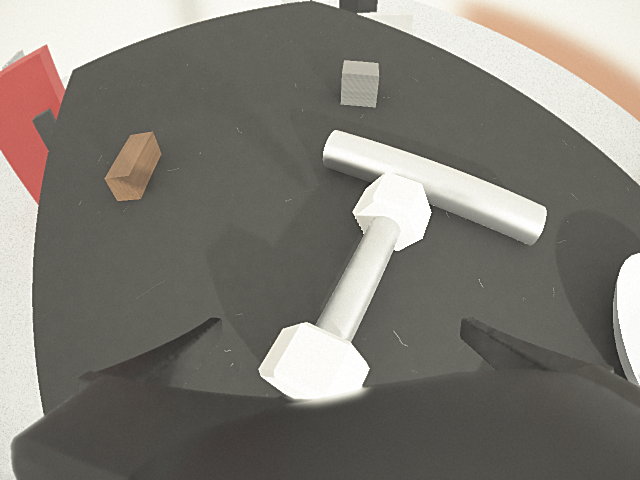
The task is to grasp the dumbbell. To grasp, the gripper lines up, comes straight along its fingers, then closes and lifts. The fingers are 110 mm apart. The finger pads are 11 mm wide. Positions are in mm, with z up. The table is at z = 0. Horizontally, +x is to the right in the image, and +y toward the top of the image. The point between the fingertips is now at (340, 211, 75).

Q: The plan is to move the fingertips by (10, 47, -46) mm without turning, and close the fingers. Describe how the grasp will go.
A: It slips out of the fingers as they lift.

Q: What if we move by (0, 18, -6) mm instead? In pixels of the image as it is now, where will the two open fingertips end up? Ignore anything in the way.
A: (230, 300) and (449, 300)

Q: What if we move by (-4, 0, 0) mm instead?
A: (214, 327) and (452, 328)

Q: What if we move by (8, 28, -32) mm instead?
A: (257, 303) and (444, 303)

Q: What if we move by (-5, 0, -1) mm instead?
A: (212, 328) and (450, 329)

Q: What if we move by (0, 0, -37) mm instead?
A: (239, 352) and (436, 352)

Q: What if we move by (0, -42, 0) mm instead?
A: (211, 420) and (474, 415)

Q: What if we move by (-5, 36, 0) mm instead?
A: (224, 261) and (438, 263)

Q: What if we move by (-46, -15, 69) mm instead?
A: (37, 272) and (403, 286)
